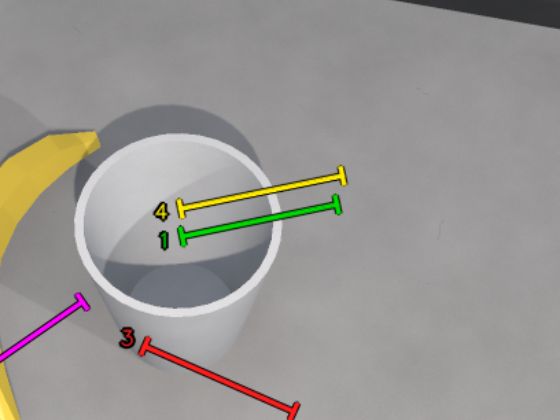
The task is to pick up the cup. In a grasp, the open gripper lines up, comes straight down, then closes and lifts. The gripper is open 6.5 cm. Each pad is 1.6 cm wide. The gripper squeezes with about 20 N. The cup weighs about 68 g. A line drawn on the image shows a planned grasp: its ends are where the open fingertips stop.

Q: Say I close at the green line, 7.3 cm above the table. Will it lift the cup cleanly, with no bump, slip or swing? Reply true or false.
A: true
